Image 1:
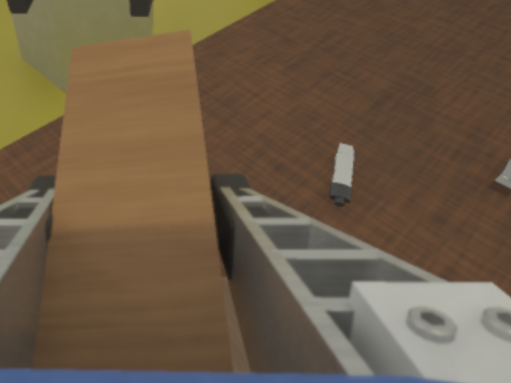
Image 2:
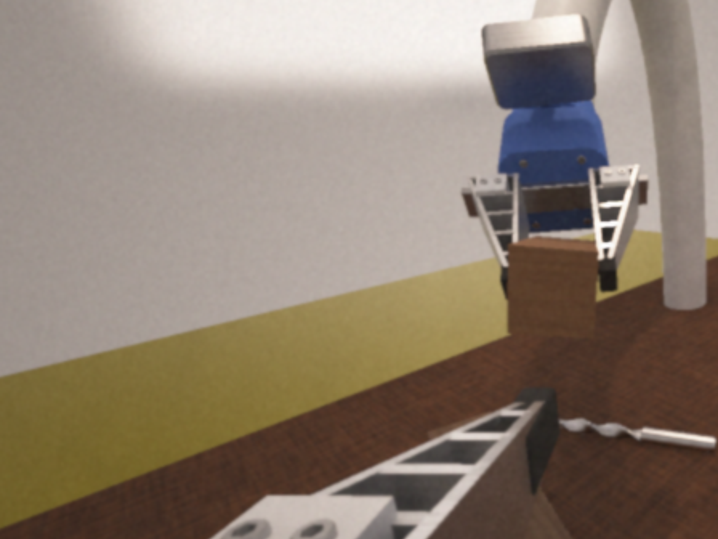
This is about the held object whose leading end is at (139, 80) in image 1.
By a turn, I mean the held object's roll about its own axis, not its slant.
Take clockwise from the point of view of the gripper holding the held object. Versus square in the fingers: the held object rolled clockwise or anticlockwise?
Anticlockwise
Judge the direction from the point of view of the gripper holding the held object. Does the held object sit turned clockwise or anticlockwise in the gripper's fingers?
Anticlockwise
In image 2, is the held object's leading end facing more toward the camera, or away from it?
Toward
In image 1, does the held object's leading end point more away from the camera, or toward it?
Away
